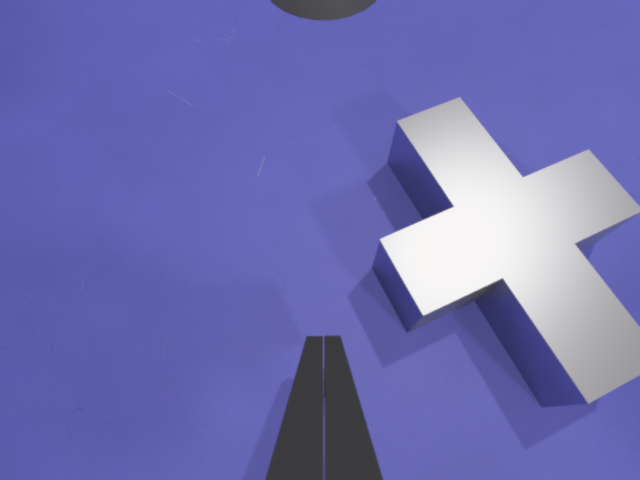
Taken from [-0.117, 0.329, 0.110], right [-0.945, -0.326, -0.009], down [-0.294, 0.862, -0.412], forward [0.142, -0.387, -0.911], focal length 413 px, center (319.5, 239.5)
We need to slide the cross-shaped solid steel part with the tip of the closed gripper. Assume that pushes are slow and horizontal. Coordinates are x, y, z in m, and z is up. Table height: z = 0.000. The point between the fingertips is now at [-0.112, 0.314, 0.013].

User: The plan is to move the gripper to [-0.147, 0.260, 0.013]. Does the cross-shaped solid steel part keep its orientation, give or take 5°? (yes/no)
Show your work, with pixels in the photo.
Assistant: The push goes from [323, 353] to [511, 203].
In the photo, it goes mostly right.
The center of mass is at [497, 241]. Projected to the push's height, it's at [502, 236].
The push's line passes above the center of mass.
Pushing right, above the center of mass, turns it clockwise.
Answer: no

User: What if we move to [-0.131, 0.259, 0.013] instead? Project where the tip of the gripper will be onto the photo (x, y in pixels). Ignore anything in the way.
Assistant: [454, 183]
